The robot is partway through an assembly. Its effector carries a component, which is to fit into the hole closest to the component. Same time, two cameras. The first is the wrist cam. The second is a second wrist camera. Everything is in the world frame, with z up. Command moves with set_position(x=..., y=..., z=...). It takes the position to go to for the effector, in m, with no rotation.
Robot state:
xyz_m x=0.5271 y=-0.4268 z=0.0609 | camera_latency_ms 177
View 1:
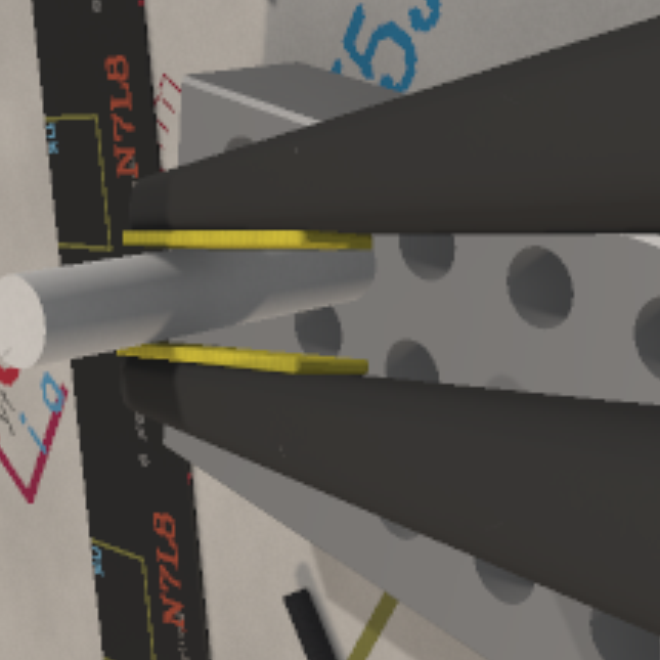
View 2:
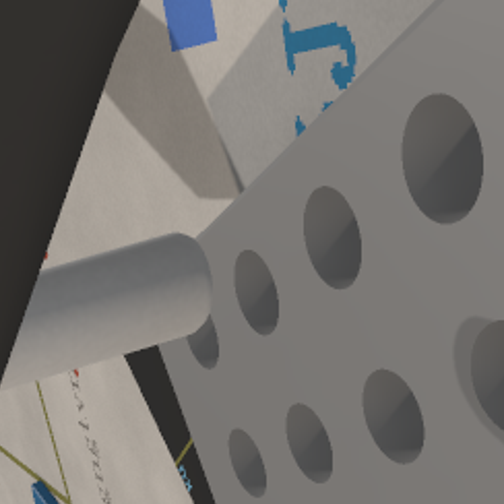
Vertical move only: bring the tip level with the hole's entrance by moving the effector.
set_position(x=0.5271, y=-0.4268, z=0.0434)
